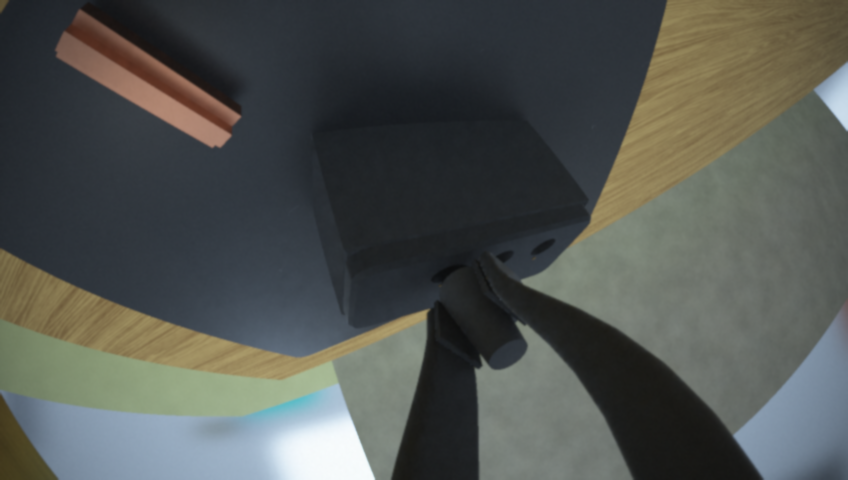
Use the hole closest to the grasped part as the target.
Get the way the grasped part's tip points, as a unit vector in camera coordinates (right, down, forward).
[-0.32, -0.49, 0.81]
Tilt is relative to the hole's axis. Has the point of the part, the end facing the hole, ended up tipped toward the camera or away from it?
Away from it
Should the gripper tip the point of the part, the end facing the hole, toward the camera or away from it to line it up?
Toward the camera
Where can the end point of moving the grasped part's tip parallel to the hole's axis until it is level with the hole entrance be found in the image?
(453, 271)
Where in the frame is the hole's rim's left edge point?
(431, 281)
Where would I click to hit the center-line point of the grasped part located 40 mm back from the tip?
(508, 355)
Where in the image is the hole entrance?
(447, 274)
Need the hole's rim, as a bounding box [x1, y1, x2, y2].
[431, 264, 463, 282]
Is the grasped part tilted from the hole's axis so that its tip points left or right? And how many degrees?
Left, 6°
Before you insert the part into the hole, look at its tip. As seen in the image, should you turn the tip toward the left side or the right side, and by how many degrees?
The right side, 6 degrees
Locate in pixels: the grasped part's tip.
(457, 278)
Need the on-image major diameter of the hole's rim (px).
35 px
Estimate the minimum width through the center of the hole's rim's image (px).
12 px
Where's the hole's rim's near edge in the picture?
(444, 268)
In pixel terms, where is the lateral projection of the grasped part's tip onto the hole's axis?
(450, 280)
